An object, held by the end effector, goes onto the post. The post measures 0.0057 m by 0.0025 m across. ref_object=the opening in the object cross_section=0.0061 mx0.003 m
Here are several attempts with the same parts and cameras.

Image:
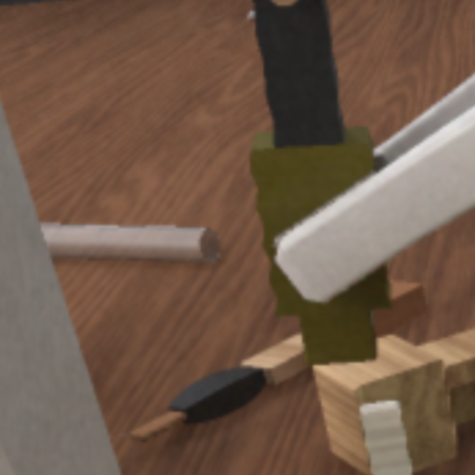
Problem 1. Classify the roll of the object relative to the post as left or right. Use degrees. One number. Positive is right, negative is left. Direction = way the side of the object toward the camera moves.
0
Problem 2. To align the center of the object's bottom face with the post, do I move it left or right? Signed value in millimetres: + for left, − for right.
-4
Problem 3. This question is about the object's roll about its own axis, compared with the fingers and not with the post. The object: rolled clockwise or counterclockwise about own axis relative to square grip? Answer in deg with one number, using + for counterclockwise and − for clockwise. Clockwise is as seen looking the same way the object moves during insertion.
3
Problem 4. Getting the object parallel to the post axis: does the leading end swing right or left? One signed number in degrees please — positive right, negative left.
3
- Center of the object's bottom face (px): (342, 354)

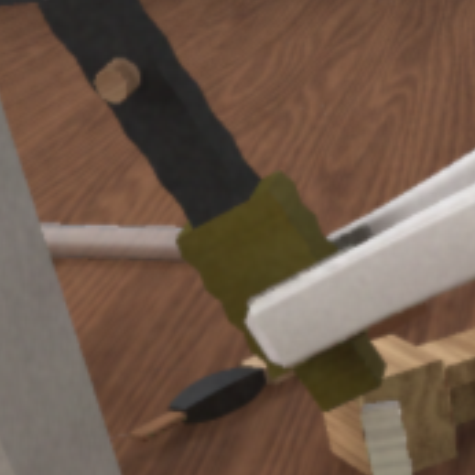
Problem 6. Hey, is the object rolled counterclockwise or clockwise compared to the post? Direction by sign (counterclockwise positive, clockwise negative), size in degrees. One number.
-9
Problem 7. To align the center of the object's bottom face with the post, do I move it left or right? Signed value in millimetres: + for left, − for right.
-3
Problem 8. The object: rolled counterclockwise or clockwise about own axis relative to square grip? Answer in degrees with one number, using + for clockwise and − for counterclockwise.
3
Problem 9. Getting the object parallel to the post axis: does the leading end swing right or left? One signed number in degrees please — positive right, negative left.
-22
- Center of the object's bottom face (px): (356, 389)

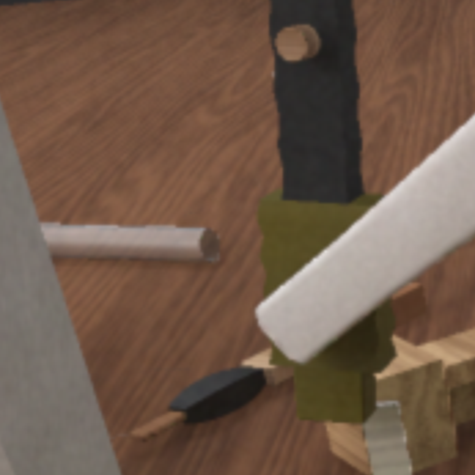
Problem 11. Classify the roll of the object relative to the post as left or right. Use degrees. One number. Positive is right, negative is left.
-15
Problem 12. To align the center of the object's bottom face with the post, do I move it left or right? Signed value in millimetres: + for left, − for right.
-6
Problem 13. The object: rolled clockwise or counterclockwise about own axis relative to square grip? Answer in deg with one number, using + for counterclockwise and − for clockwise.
6
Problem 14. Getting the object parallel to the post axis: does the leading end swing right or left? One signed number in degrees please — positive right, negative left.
8
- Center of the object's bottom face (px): (337, 414)

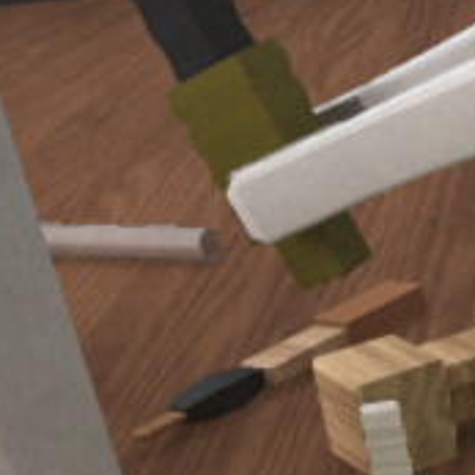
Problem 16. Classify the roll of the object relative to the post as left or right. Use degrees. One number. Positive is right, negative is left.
-37
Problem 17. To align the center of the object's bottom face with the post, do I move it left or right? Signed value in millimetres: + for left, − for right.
-2
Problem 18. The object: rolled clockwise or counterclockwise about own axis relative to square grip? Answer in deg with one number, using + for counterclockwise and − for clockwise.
-28
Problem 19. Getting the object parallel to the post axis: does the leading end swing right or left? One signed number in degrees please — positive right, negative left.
-19
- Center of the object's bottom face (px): (337, 273)

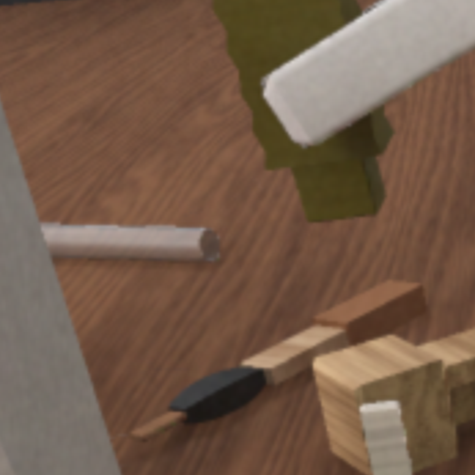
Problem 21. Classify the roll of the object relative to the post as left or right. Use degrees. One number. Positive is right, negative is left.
-12
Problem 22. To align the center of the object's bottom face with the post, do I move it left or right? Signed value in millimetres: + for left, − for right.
1
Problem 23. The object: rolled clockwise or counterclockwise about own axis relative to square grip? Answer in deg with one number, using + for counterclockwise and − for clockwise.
-13
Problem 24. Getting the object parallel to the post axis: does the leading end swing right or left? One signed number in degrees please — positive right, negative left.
-5
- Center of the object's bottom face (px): (347, 210)

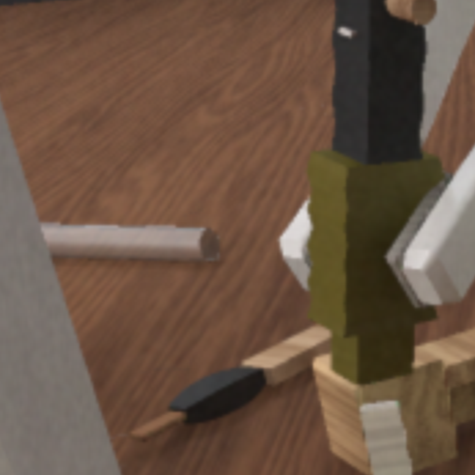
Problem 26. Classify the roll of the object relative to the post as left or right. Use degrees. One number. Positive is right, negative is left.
36
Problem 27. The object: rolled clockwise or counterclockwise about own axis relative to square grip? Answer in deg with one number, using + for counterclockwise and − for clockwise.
-16
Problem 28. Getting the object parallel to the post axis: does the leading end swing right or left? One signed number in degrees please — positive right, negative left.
12
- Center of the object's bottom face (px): (372, 372)
